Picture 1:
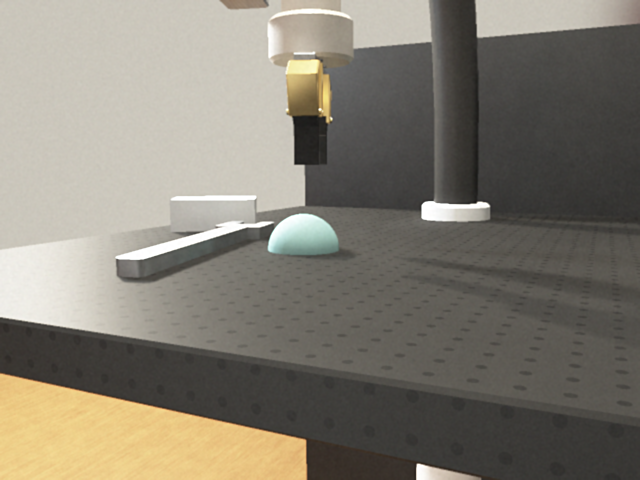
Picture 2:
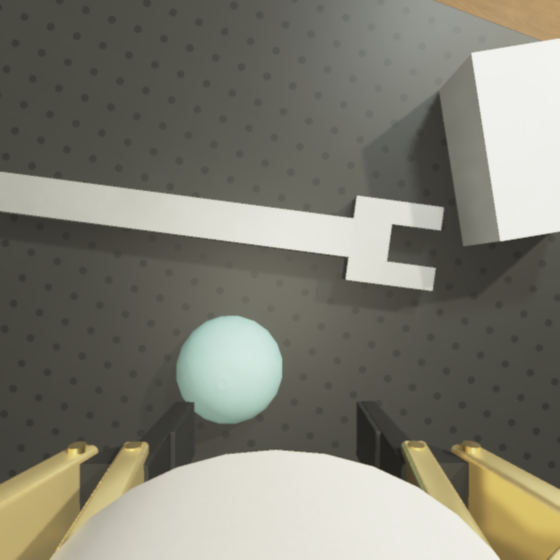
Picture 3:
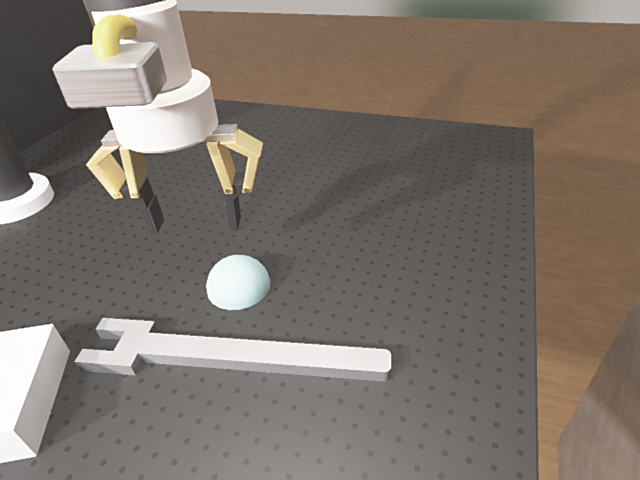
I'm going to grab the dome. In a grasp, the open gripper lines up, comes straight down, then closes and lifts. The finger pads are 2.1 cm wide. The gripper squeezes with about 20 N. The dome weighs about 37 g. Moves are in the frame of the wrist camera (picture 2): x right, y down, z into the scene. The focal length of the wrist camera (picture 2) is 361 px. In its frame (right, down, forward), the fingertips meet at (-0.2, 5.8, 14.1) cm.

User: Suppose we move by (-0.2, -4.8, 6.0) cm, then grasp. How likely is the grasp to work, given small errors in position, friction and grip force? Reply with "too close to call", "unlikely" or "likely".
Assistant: unlikely
